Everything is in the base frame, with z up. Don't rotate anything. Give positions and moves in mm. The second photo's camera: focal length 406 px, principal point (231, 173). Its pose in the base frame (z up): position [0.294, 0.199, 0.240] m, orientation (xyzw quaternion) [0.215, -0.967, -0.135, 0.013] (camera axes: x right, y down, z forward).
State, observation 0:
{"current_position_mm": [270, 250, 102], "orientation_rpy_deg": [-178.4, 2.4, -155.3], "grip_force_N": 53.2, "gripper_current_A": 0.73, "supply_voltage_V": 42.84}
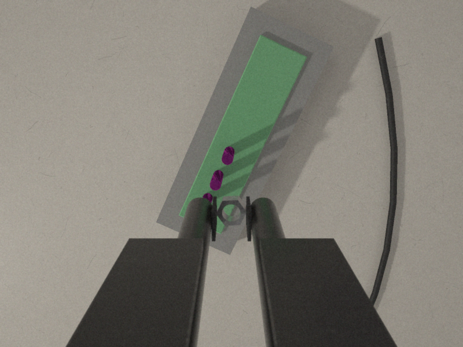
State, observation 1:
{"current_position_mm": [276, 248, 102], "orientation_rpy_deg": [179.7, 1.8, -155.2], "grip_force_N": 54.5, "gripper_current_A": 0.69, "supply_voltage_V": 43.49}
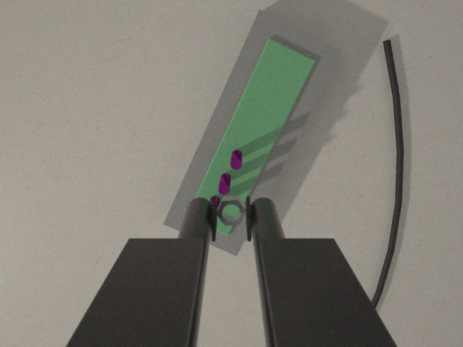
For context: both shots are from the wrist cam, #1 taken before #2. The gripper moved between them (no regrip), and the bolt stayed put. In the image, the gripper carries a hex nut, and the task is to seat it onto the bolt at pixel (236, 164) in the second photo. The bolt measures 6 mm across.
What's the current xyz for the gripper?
[276, 248, 102]

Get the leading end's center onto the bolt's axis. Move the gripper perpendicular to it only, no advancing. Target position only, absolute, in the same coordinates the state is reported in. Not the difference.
[277, 246, 102]

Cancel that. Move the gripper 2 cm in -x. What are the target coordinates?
[256, 248, 102]

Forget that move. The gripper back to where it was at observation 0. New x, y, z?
[270, 250, 102]
